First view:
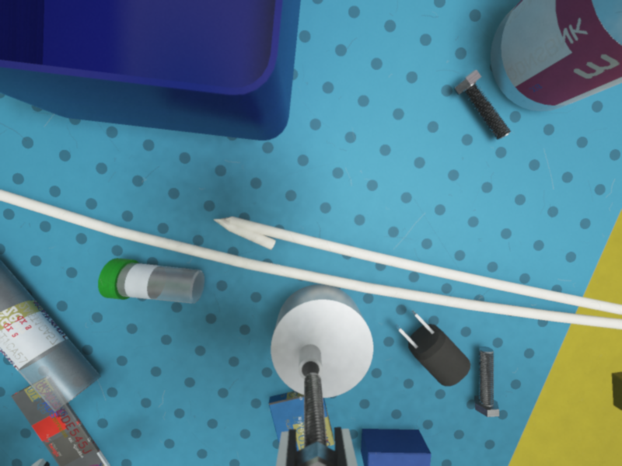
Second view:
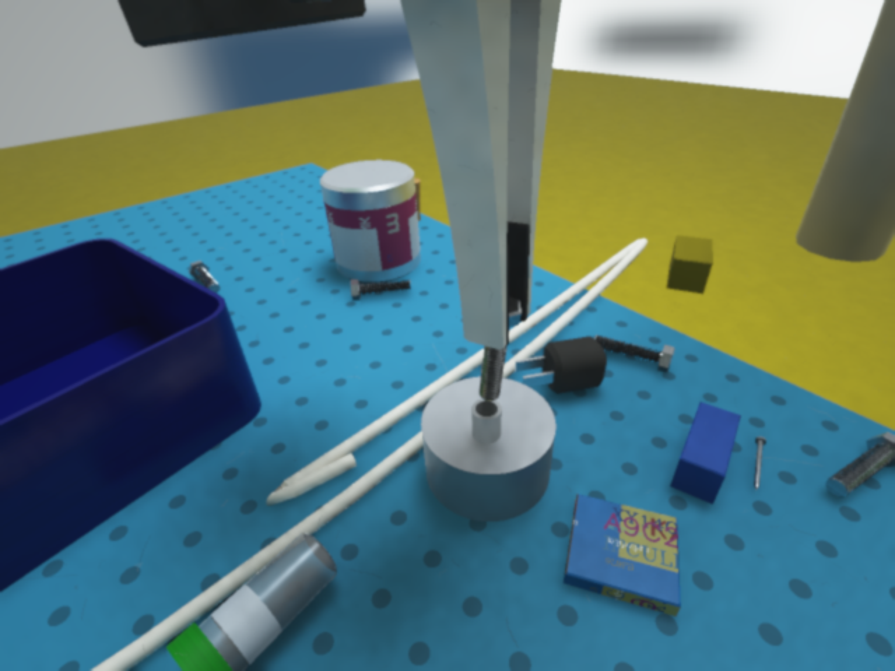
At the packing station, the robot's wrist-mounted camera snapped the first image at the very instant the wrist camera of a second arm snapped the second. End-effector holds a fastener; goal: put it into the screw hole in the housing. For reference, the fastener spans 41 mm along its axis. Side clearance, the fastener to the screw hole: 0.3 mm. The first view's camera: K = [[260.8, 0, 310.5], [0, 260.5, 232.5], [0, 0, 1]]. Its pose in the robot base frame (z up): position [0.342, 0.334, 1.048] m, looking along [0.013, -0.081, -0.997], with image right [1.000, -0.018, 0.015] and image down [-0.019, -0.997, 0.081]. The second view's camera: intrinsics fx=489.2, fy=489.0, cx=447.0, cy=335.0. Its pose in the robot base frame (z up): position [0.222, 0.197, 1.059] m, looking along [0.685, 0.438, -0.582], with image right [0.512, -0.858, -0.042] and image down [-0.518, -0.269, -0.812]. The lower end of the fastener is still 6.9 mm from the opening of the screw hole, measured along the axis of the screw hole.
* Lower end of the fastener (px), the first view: (312, 380)
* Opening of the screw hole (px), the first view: (310, 369)
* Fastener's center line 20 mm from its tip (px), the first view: (314, 418)
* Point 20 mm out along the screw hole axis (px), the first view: (311, 399)
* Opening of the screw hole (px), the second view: (486, 408)
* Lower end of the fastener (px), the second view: (489, 394)
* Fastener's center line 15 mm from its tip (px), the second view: (493, 363)
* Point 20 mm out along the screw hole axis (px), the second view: (486, 367)
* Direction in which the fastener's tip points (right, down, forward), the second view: [-0.04, 0.79, 0.61]
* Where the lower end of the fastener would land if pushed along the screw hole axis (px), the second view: (489, 407)
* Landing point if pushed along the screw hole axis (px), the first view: (312, 370)
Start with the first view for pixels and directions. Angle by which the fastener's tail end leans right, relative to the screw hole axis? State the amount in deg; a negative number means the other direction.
0
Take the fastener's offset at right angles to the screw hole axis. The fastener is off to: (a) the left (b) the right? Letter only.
b
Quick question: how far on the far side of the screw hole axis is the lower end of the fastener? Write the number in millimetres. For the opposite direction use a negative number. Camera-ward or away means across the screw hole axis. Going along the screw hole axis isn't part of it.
0.6
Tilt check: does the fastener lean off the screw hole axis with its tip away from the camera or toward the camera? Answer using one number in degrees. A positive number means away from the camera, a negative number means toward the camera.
-5
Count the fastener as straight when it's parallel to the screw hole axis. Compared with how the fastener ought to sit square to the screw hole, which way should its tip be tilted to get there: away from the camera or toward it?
Away from the camera
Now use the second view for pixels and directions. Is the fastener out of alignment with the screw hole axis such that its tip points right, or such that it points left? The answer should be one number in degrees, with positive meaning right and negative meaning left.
-5
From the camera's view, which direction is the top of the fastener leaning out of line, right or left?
Right
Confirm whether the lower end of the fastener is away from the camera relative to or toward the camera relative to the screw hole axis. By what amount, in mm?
Away, 0.5 mm
